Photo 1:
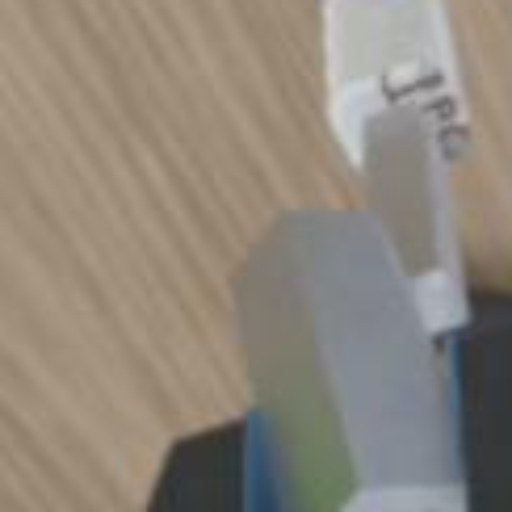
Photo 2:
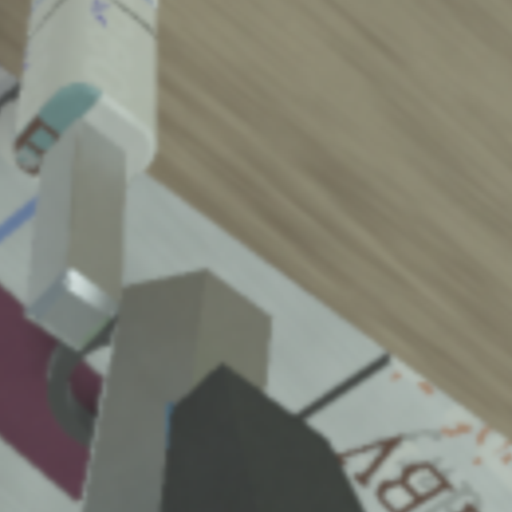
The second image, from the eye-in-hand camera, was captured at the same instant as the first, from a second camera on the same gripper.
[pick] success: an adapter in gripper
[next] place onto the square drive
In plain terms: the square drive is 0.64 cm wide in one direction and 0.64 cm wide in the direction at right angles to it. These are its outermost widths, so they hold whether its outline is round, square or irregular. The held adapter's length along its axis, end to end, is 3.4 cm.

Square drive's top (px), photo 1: (423, 315)
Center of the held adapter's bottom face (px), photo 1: (318, 276)
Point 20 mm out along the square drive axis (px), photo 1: (442, 480)
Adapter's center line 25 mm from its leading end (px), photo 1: (377, 472)
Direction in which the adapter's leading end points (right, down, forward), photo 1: [-0.15, -0.46, 0.88]
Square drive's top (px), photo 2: (72, 317)
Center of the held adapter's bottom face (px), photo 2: (190, 331)
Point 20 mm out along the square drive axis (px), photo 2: (63, 459)
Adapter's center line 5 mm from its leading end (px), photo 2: (185, 370)
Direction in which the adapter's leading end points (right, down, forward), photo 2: [0.10, -0.72, 0.68]
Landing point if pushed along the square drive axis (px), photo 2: (190, 324)
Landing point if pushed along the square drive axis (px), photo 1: (317, 268)
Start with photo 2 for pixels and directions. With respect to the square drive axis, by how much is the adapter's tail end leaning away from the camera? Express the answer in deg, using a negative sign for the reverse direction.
7
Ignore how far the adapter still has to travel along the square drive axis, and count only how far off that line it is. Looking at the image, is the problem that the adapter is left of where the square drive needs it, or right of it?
It's right of it.
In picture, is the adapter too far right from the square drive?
Yes
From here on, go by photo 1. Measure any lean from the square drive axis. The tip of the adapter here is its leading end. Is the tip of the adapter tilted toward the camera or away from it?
away
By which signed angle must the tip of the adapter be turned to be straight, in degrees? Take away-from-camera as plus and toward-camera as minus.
-3°
